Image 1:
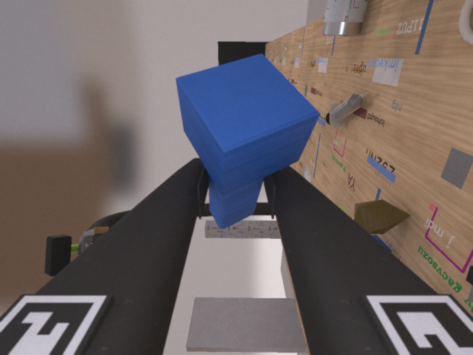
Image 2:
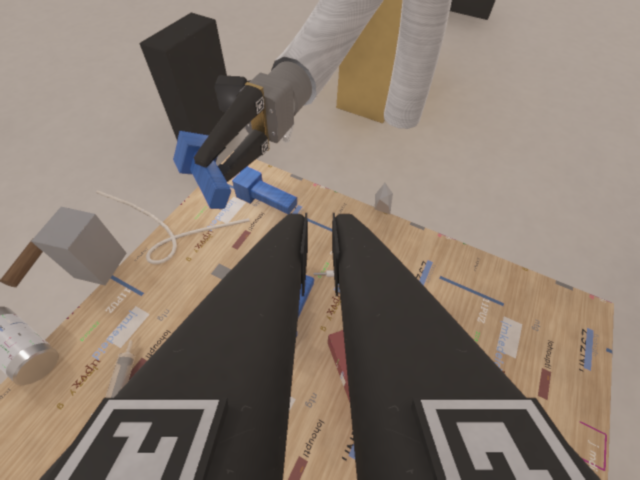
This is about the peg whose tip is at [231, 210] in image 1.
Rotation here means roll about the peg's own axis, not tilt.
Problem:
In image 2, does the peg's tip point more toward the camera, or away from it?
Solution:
Toward
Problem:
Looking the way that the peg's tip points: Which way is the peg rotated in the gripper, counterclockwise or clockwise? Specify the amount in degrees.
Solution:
Counterclockwise, 29°
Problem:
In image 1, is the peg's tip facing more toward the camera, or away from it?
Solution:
Away
